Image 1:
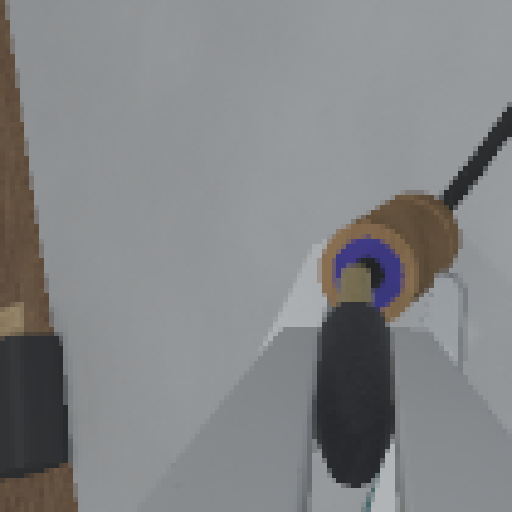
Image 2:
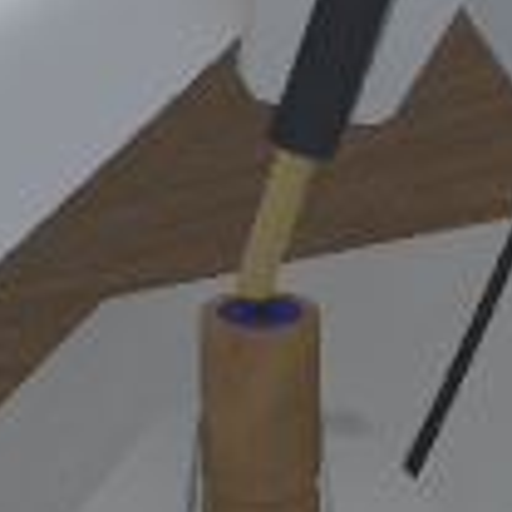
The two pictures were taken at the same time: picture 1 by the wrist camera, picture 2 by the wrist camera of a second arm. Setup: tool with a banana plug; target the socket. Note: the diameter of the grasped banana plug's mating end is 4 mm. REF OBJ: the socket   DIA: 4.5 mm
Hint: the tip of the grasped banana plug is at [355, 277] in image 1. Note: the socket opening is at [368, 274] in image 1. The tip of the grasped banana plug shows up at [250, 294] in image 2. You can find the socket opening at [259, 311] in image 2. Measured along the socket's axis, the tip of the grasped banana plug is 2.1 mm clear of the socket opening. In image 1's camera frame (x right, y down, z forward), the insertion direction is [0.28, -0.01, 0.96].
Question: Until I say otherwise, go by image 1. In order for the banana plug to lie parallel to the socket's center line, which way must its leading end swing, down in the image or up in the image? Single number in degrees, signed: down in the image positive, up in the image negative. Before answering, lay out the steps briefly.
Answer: Leading end at [355, 277]
30 mm back along its center line: [354, 379]
If it were straight, that would be at [277, 336]
The difference has a component of 41.0 px down in the image
At about 9.38 px/mm, that's 41.0 / 9.38 = 4.4 mm
Its tail end leans asin(4.4 / 30) = 8° that way, so its leading end points up in the image
=> 8
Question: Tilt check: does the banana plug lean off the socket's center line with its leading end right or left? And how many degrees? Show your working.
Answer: Leading end at [355, 277]
30 mm back along its center line: [354, 379]
If it were straight, that would be at [277, 336]
The difference has a component of 72.9 px right
At about 9.0 px/mm, that's 72.9 / 9.0 = 8.1 mm
Its tail end leans asin(8.1 / 30) = 16° that way, so its leading end points left
=> left, 16°
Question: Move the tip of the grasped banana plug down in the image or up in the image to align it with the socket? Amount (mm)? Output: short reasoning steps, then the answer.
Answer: Leading end at [355, 277], socket at [368, 274]
Gap along the axis ≈ 2.1 mm
Pushed straight in, it lands at [360, 274]
Its miss has a component of 1.0 px down in the image
Scale that way ≈ 7.8 px/mm
Offset = 1.0 / 7.8 = 0.1 mm
=> up, 0.1 mm
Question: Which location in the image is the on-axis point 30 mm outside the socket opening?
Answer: [293, 331]
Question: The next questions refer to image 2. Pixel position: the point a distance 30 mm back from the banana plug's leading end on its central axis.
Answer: [336, 37]
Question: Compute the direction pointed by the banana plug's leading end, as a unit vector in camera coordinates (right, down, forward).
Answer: [-0.30, 0.91, 0.28]
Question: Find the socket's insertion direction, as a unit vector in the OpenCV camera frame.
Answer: [0.00, 0.98, 0.22]
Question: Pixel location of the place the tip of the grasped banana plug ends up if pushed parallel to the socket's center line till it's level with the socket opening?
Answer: [250, 313]
